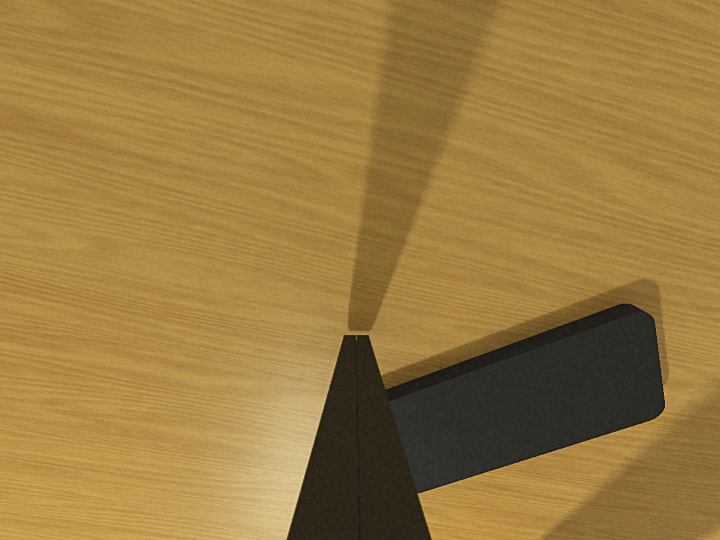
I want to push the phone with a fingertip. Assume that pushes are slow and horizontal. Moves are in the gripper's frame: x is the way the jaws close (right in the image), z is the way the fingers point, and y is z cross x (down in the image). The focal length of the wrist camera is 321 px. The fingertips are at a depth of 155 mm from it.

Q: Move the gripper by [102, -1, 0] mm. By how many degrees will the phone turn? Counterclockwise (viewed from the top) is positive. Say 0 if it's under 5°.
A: -9

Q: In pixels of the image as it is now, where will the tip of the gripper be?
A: [565, 341]

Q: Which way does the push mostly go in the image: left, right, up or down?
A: right

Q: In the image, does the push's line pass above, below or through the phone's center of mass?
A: Above it
